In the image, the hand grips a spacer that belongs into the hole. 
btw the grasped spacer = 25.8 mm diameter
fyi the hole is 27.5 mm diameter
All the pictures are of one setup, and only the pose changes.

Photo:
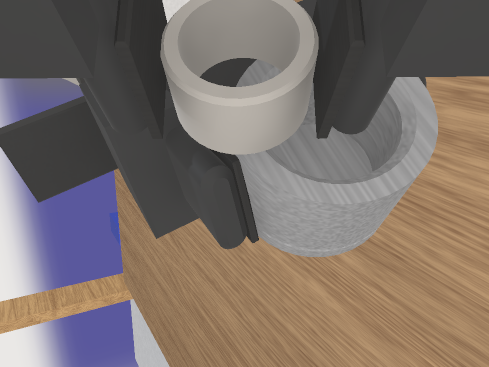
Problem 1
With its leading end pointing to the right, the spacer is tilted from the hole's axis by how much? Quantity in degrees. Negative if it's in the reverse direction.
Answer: 2
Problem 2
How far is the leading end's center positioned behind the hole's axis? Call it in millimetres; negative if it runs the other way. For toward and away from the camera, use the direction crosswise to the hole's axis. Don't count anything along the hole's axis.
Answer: 0
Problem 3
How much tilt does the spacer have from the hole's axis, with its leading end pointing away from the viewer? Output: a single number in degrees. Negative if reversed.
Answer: 2
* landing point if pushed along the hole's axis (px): [241, 99]
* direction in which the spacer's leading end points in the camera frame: [0.04, 0.37, 0.93]

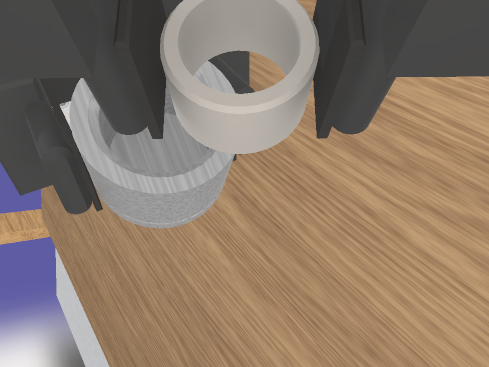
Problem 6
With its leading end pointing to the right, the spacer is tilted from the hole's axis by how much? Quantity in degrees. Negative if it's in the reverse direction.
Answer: 10
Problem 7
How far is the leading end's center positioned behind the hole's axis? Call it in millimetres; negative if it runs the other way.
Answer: -4
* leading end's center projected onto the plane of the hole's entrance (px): [226, 139]
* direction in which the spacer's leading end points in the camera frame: [0.01, 0.28, 0.96]
